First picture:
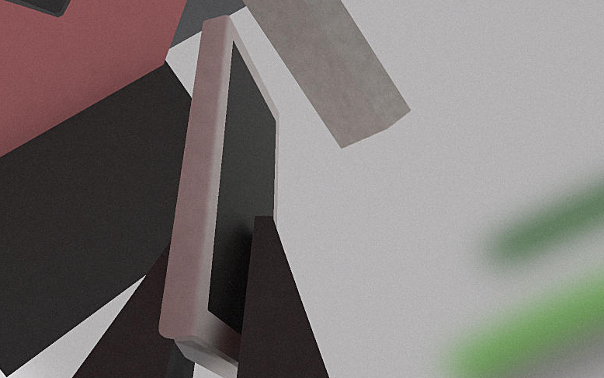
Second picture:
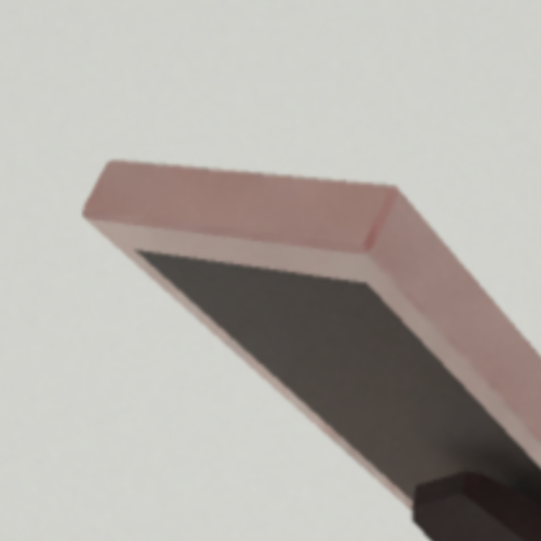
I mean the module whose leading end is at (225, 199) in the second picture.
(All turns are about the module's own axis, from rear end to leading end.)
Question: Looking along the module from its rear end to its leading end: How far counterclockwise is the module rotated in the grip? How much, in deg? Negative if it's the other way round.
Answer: 18
